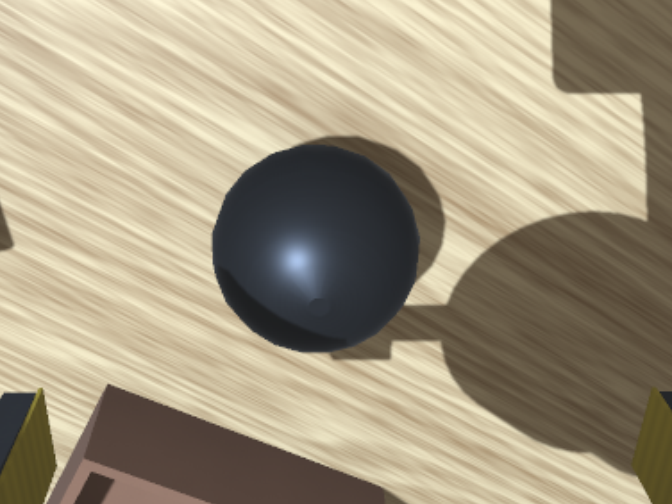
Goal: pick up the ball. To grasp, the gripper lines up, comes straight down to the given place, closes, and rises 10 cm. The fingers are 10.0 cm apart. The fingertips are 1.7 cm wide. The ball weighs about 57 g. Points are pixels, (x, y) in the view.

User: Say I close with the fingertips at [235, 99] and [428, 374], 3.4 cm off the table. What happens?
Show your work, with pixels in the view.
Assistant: Way in: clear.
The fingers overlap it by 2.2 cm from their tips.
Width at the pads: 5.4 cm
Once gripped, the pads press on it about 10° from head-on.
Weight: about 57 g
Center of mass: [315, 247], 0.7 cm horizontally from the middle of where it's gripped
The pads can hold that.
Answer: It's held firmly, and lifts cleanly.
